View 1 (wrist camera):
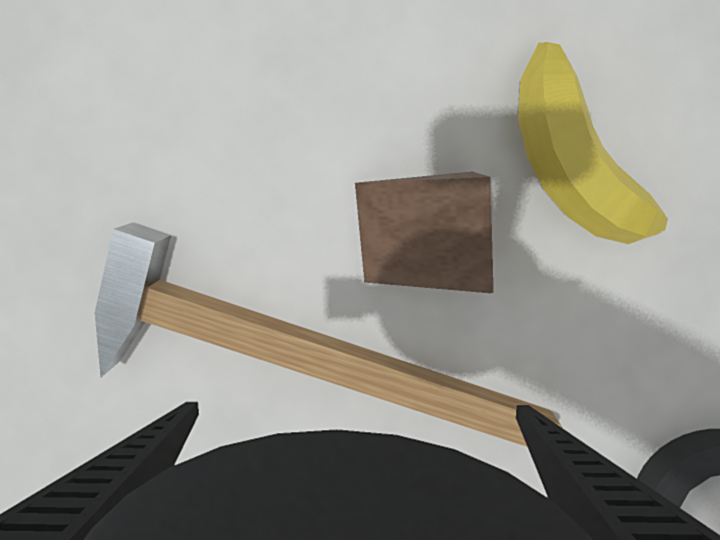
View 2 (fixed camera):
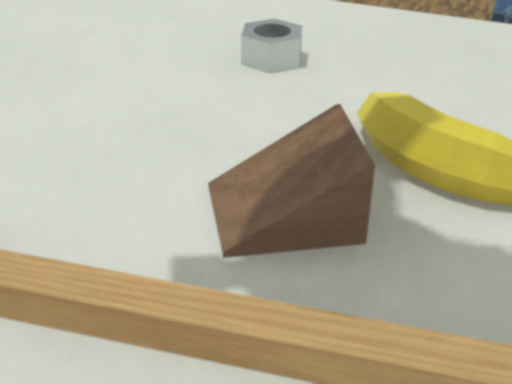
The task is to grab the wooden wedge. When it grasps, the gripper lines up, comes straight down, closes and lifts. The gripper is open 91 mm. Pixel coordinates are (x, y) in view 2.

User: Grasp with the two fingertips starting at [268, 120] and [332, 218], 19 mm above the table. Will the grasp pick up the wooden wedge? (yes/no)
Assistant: yes

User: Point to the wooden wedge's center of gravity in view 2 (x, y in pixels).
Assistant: [303, 187]
